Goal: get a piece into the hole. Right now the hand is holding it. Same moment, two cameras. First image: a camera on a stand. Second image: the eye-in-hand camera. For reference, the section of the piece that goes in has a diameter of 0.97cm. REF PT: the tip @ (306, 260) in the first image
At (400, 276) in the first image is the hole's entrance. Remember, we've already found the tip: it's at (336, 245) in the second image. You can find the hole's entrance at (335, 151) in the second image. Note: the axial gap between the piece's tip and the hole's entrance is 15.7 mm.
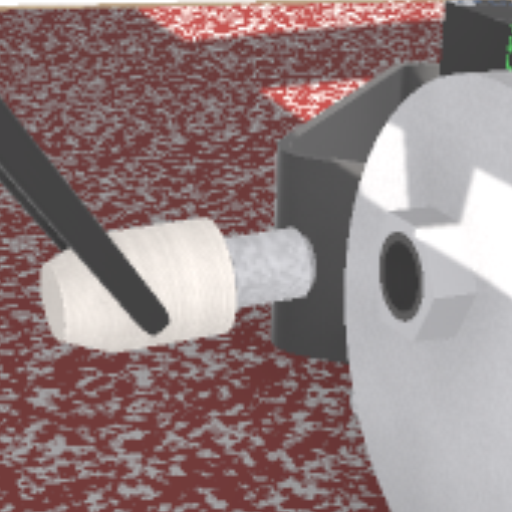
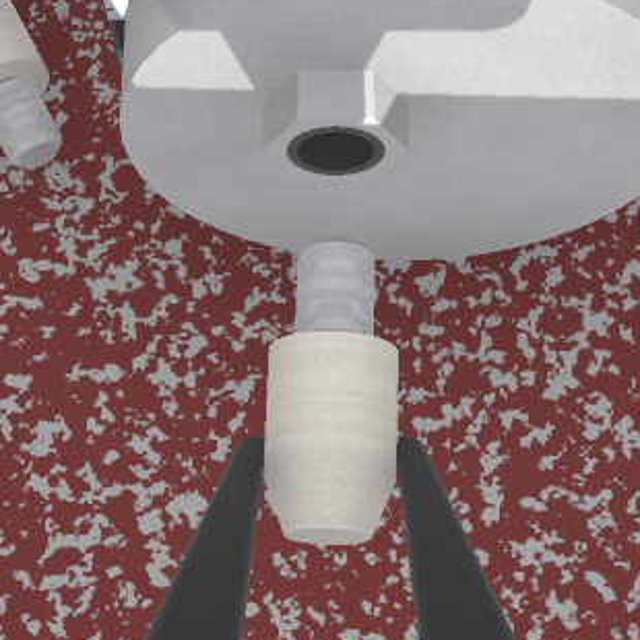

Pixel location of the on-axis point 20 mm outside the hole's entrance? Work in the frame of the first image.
(277, 291)

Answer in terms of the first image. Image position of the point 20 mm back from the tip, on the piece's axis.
(172, 282)

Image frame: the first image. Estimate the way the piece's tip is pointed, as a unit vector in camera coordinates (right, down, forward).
[0.89, -0.23, 0.40]

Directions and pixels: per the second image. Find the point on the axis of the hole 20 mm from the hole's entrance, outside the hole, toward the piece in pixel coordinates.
(336, 290)

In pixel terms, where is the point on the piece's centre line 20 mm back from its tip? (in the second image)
(332, 398)

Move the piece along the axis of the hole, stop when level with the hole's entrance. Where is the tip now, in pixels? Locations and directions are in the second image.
(336, 135)

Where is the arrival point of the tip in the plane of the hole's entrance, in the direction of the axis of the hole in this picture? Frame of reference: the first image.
(403, 250)

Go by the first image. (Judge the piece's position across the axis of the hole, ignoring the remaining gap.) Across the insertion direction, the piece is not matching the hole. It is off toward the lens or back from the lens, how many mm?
Toward the lens, 2 mm.

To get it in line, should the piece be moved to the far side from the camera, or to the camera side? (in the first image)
To the far side from the camera, 2 mm.

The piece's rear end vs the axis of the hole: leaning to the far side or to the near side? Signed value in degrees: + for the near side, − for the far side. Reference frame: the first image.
-3

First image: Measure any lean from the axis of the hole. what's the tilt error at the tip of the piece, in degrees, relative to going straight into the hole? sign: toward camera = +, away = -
+3°

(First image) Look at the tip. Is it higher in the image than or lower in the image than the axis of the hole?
higher

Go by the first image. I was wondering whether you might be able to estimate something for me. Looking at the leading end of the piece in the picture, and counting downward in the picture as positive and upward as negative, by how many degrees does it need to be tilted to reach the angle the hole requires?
+3°

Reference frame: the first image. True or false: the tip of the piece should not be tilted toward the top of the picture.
True
